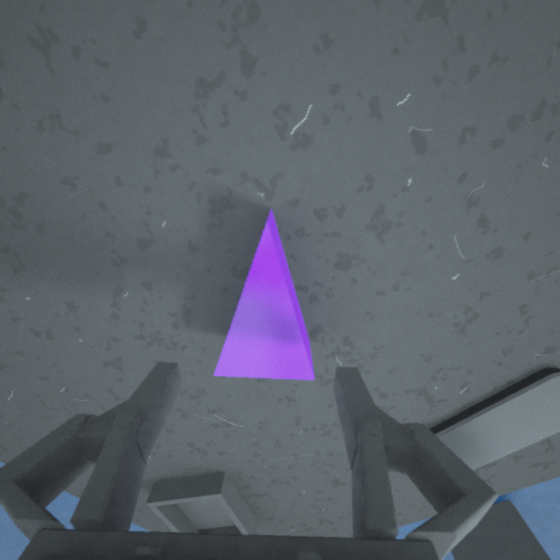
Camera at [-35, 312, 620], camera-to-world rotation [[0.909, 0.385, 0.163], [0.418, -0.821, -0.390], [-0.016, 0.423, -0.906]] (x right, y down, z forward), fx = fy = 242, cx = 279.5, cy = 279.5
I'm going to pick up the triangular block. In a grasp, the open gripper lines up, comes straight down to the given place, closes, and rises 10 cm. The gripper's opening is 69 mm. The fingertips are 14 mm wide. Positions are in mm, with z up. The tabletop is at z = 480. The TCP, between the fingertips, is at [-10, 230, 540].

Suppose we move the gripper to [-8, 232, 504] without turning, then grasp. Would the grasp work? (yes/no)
yes

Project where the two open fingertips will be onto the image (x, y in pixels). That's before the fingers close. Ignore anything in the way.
[208, 326] and [326, 329]

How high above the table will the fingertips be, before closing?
24 mm

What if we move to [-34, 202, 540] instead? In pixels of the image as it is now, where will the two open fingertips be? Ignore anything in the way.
[116, 397] and [260, 401]

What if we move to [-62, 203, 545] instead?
[43, 387] and [200, 392]

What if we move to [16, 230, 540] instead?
[234, 392] and [383, 396]

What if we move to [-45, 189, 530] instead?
[102, 390] and [233, 393]

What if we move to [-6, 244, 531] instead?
[203, 343] and [352, 346]

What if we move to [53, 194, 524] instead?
[276, 426] and [389, 429]

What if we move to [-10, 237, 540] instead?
[184, 364] and [342, 368]
